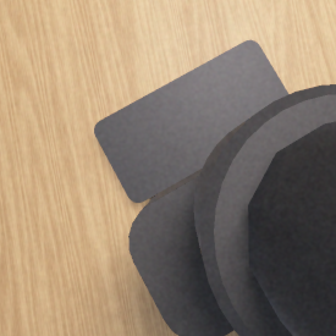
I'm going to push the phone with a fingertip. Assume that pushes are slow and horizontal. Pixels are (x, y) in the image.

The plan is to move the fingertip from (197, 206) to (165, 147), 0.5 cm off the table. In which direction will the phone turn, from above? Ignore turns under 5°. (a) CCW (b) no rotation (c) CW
c
